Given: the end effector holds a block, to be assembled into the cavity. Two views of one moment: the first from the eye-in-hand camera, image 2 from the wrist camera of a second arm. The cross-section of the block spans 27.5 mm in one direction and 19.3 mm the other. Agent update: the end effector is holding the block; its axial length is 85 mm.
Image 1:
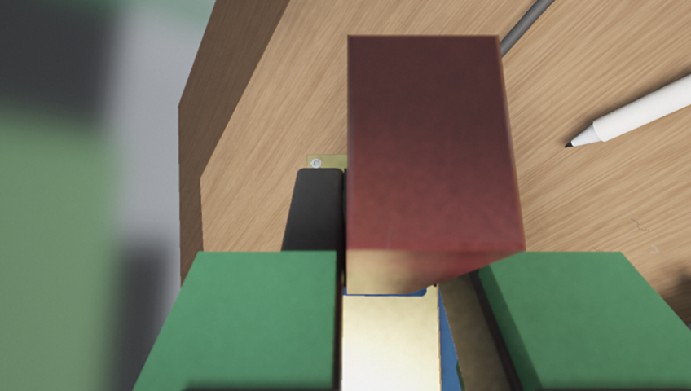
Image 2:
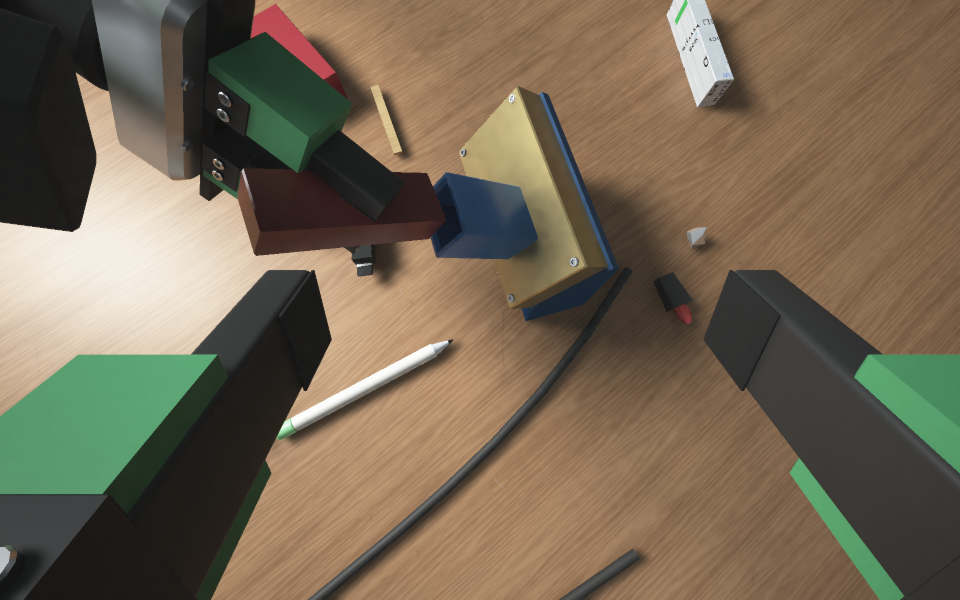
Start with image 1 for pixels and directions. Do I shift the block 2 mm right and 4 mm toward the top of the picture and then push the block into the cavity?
No. Tilt the block's tail end 4 degrees left and 6 degrees toward the bottom of the picture, pivoting on its tip. Then make that move, and slide it straight in.
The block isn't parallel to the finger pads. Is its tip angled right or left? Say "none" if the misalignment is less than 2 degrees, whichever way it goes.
none
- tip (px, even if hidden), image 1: [377, 249]
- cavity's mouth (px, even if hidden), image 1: [382, 240]
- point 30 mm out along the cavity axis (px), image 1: [383, 231]
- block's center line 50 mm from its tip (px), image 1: [395, 208]
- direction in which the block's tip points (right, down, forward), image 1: [0.00, 0.29, 0.96]
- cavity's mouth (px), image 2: [441, 215]
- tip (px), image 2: [429, 206]
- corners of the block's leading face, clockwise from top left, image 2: [428, 175], [446, 219], [430, 237], [413, 194]
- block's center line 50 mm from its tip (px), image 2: [335, 210]
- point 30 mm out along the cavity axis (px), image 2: [391, 210]
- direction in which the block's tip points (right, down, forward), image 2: [0.76, -0.18, 0.63]
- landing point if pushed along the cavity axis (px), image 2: [441, 208]
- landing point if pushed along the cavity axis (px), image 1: [377, 250]
